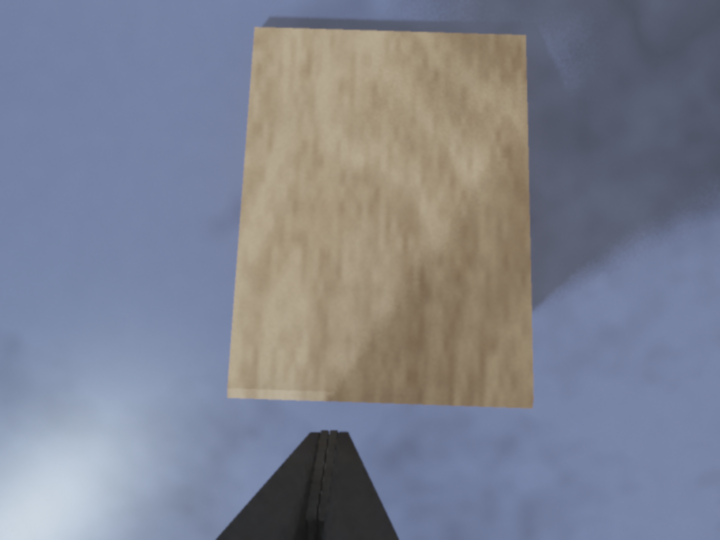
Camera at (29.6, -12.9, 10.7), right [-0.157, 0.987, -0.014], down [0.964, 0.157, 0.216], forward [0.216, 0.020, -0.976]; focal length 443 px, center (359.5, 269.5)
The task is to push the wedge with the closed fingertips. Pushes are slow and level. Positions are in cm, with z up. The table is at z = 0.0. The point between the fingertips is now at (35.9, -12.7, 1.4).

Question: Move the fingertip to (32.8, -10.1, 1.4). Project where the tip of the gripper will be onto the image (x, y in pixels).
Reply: (466, 336)

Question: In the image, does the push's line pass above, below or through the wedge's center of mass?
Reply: Below it

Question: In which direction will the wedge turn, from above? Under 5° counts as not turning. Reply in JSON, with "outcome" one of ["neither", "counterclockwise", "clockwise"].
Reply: {"outcome": "counterclockwise"}

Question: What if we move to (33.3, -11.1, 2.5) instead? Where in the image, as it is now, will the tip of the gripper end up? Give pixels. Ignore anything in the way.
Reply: (426, 375)
